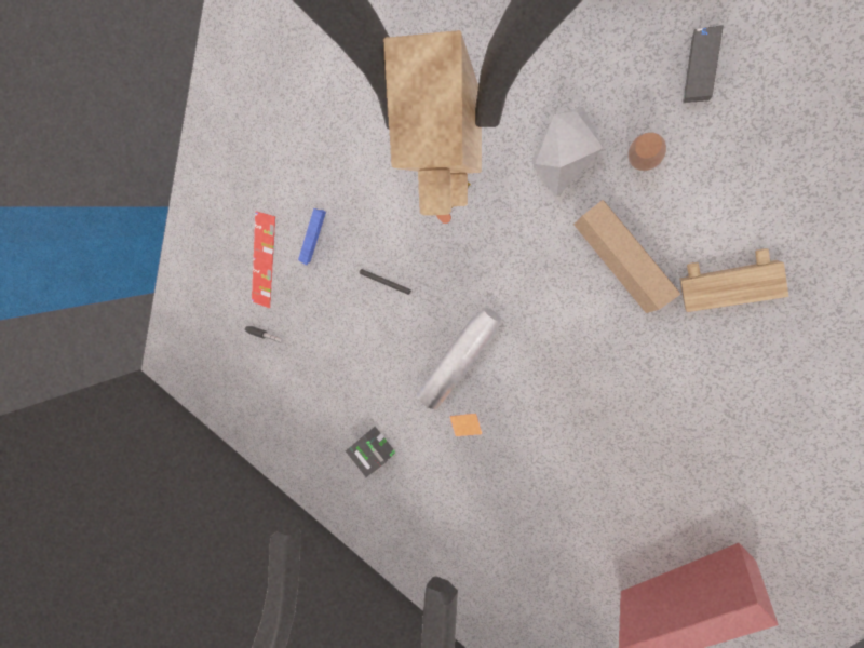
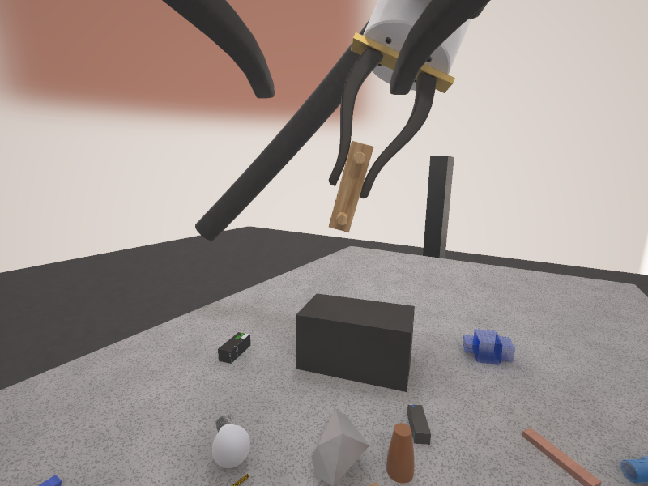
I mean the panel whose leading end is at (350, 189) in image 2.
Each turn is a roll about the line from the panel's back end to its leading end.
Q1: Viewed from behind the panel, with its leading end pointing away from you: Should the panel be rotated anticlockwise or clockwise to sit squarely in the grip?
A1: anticlockwise
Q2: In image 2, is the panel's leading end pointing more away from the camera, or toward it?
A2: toward
